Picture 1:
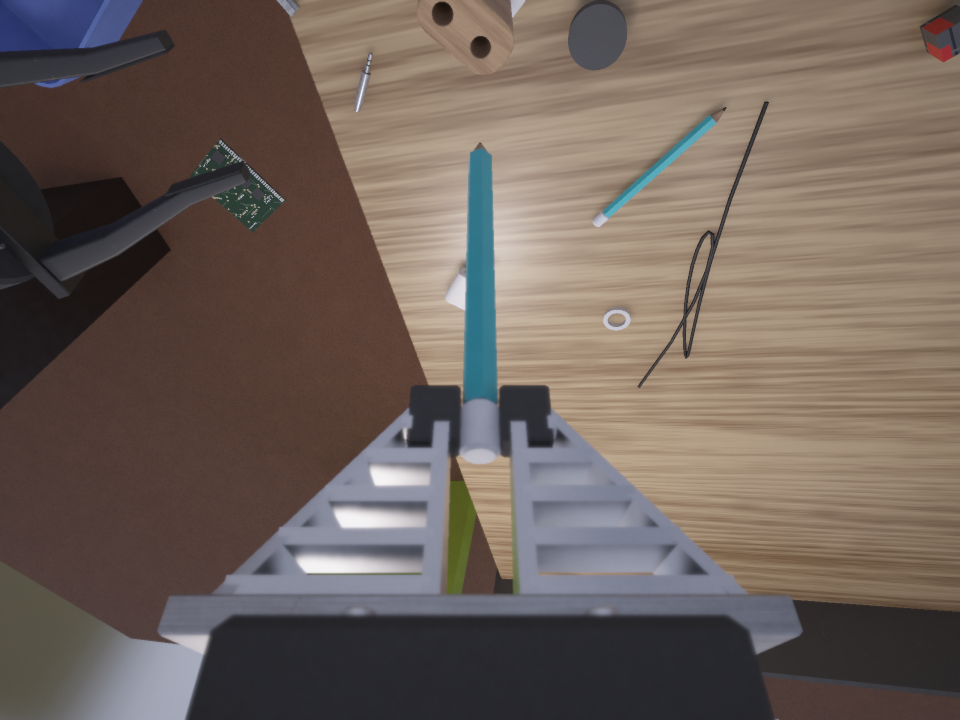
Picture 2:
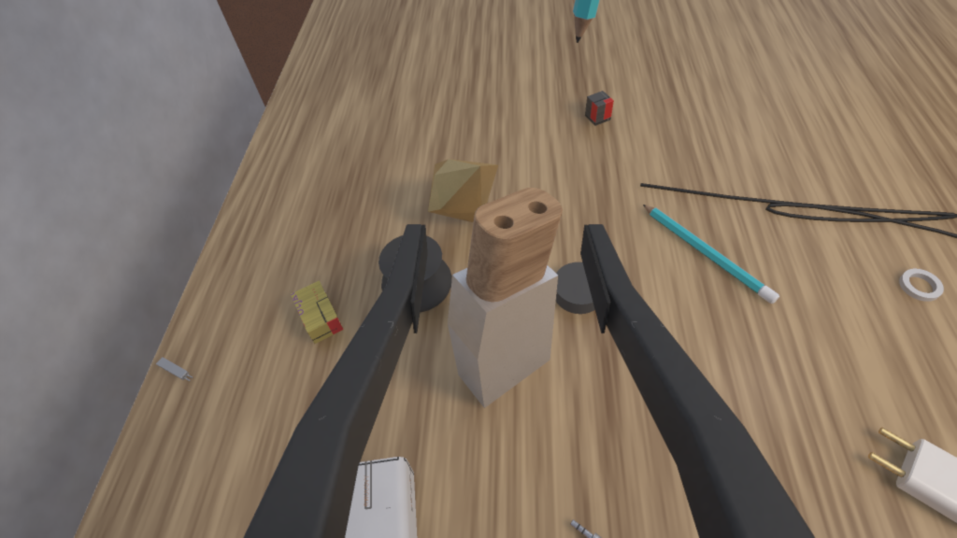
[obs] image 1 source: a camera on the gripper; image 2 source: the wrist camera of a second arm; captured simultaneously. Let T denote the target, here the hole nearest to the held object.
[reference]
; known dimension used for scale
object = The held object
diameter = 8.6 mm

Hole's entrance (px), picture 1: [480, 47]
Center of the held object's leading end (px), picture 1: [480, 143]
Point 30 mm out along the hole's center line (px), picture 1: [480, 77]
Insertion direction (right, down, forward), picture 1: [0.00, -0.78, 0.62]
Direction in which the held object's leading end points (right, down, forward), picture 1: [0.00, -0.78, 0.62]
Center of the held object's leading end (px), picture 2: [577, 42]
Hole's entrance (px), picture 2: [537, 207]
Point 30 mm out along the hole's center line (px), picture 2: [549, 155]
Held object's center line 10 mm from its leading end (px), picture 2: [583, 15]
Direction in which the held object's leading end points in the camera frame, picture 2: [-0.10, 0.69, 0.71]
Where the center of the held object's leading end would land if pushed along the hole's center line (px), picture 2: [537, 207]
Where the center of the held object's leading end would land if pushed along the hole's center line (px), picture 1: [480, 47]
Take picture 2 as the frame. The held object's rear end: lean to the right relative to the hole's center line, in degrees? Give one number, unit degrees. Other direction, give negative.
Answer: 0
